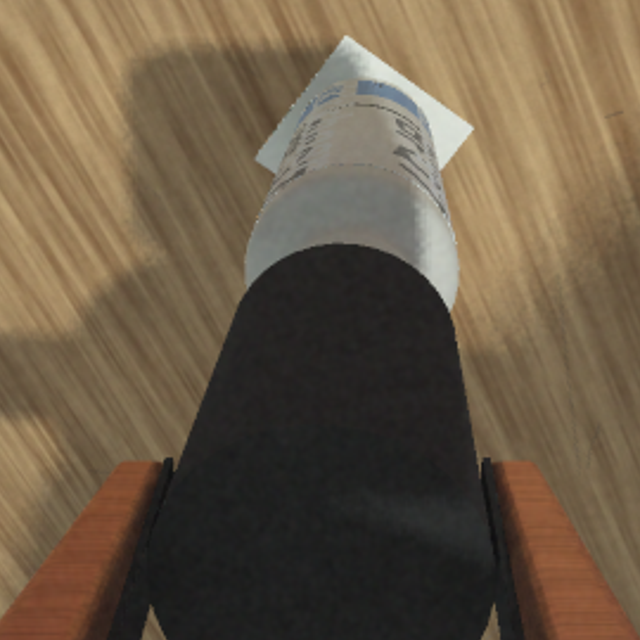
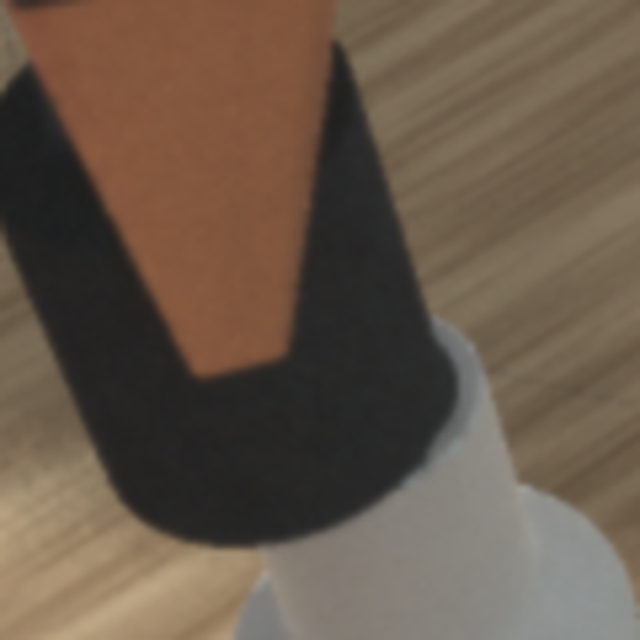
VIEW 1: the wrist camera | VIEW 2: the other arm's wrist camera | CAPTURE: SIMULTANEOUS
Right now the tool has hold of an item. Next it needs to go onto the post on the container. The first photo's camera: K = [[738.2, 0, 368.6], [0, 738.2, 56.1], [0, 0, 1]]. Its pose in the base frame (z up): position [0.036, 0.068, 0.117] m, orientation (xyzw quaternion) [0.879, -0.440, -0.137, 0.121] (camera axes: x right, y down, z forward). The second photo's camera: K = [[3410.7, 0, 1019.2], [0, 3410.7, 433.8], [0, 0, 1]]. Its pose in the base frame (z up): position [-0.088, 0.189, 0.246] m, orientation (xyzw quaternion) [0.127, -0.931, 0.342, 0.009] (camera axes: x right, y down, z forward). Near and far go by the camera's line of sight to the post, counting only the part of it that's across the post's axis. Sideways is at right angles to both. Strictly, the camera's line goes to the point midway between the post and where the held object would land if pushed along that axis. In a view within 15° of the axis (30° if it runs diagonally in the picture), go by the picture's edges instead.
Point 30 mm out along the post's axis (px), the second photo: (243,93)
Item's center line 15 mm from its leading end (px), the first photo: (333,442)

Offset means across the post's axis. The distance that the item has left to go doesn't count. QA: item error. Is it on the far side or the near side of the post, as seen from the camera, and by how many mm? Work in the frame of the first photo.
Near side, 5.3 mm

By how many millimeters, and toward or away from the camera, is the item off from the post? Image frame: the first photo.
5.3 mm toward the camera.
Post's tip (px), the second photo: (349,401)
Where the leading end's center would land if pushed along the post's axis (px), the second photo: (278,423)
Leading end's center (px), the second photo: (276,418)

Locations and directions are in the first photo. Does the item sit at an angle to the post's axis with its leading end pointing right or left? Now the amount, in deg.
0°
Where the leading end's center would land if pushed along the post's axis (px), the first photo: (343,345)
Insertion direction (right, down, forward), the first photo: [0.02, -0.18, 0.98]
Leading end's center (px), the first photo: (342,348)
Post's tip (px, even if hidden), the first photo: (341,388)
